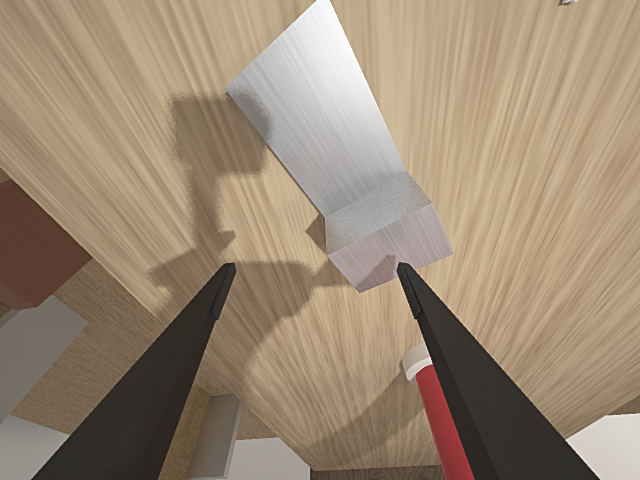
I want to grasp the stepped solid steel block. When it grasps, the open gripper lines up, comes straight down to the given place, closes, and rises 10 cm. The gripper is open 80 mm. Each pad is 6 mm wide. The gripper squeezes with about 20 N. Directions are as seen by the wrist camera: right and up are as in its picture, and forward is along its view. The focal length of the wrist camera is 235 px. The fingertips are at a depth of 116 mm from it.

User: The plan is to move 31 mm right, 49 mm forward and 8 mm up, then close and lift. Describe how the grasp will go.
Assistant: It slips out as the fingers close.

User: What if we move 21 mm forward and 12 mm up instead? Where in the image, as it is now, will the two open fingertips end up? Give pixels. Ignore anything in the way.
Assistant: (248, 242) and (385, 242)

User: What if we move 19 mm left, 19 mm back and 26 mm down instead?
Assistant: (173, 334) and (367, 333)
